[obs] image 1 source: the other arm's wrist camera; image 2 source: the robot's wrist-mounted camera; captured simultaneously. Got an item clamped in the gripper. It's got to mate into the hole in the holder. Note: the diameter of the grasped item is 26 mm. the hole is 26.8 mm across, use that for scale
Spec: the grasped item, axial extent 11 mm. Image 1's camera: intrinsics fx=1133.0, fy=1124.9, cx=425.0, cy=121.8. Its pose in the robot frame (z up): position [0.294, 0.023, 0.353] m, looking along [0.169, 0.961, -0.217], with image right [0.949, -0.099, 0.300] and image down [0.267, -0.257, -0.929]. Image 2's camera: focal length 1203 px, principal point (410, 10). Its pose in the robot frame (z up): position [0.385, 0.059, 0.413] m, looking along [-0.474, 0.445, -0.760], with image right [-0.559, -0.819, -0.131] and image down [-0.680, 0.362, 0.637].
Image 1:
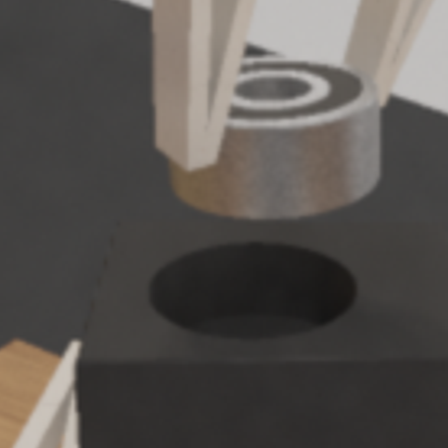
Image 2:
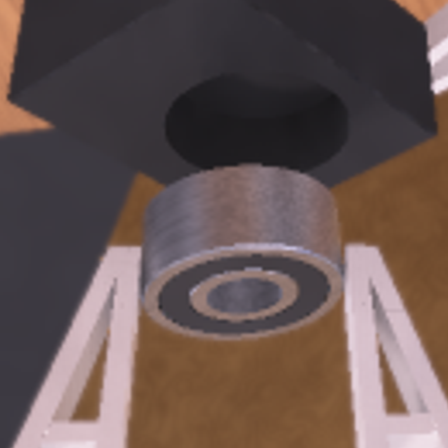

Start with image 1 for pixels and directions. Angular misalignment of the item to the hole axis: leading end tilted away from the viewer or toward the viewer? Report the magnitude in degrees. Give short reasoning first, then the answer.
If it were straight, the item would be seen about 68° from end-on
It's seen about 66° from end-on
Its rear end leans 68 - 66 = 2° toward the viewer, so its leading end points away from the viewer
So: away, 2°
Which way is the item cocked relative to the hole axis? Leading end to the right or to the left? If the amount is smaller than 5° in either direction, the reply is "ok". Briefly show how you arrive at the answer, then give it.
Leading end at (276, 173)
10 mm back along its center line: (273, 99)
If it were straight, that would be at (277, 98)
The difference has a component of 4.5 px to the left
At about 8.22 px/mm, that's 4.5 / 8.22 = 0.5 mm
Its rear end leans asin(0.5 / 10) = 3° that way, so its leading end points to the right
So: ok
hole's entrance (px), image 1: (254, 286)
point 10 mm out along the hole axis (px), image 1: (254, 216)
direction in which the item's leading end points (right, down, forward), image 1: [-0.01, 0.93, 0.36]
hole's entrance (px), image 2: (258, 128)
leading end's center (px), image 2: (240, 218)
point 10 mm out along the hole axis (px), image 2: (258, 188)
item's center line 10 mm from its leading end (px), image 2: (244, 286)
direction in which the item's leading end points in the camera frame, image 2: [-0.13, -0.77, 0.63]
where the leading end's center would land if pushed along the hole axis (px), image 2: (242, 122)
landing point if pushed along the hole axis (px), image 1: (274, 283)
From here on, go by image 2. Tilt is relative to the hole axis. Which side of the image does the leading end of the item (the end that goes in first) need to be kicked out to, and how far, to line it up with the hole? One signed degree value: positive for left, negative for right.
-3°
